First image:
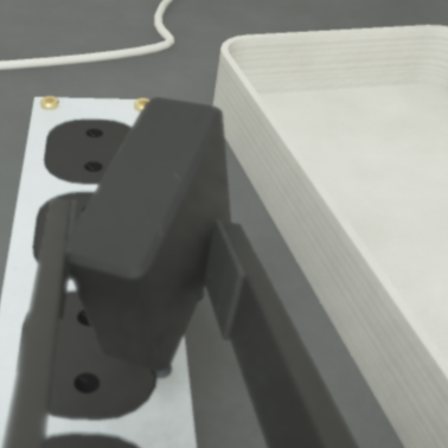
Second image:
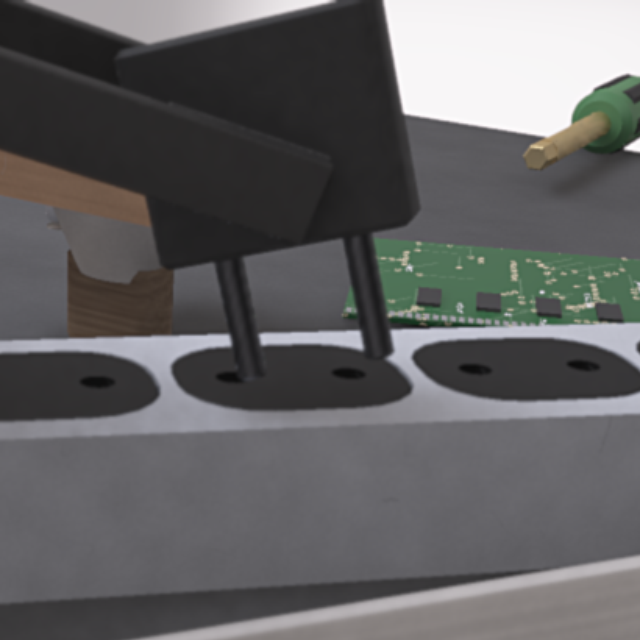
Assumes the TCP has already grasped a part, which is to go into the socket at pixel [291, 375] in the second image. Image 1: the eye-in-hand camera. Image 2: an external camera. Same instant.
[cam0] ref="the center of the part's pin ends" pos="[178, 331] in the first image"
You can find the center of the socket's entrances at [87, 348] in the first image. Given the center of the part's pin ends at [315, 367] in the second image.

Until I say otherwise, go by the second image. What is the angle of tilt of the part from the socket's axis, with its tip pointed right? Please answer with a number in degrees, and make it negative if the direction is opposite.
15.1
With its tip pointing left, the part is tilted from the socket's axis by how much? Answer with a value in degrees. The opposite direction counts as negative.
-15.1
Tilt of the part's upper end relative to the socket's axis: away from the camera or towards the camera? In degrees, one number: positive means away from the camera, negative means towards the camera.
8.6
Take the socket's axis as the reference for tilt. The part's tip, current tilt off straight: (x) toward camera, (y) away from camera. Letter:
x
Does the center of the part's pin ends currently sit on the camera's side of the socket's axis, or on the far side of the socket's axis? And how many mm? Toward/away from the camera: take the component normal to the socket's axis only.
18.9 mm to the camera's side
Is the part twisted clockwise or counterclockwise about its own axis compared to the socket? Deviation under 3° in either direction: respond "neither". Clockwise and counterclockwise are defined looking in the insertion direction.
Clockwise
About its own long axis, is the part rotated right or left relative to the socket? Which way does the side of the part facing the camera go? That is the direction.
Left
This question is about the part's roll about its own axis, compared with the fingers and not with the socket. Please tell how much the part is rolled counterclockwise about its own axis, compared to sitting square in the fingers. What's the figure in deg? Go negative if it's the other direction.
-20.8
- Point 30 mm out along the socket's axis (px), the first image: [89, 245]
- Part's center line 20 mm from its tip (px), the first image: [167, 278]
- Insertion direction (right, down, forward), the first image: [-0.02, 0.76, 0.65]
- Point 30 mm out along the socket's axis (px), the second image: [303, 188]
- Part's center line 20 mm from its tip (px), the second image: [288, 231]
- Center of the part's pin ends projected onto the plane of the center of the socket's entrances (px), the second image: [312, 420]
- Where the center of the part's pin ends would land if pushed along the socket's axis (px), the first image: [175, 357]
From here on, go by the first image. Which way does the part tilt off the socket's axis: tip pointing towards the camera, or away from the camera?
Away
